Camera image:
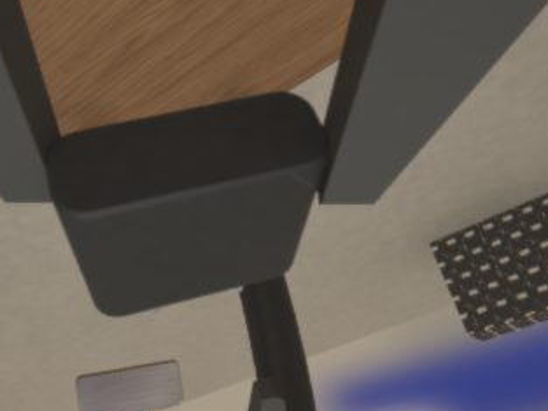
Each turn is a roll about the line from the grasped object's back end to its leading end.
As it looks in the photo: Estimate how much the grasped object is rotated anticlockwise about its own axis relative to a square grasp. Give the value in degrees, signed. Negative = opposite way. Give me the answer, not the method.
16

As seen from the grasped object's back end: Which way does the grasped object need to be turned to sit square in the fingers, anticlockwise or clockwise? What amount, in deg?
Clockwise, 16°

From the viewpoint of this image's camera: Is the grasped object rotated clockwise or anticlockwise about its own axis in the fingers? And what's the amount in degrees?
Anticlockwise, 16°
